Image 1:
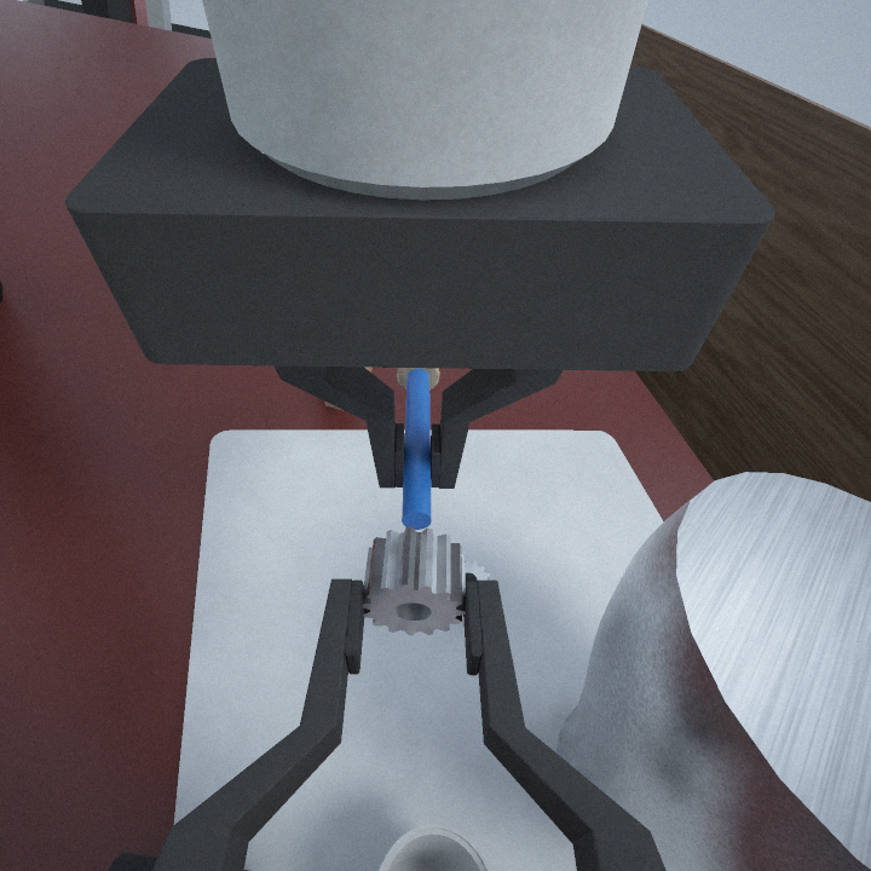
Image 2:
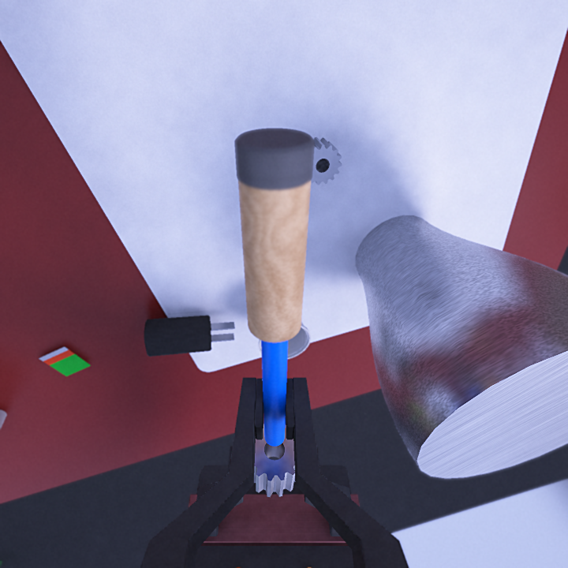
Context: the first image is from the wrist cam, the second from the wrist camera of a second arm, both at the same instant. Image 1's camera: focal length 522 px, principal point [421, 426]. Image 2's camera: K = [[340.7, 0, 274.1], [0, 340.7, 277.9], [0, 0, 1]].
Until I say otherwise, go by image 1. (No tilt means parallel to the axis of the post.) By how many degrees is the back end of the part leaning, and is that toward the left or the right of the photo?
2°, toward the left.
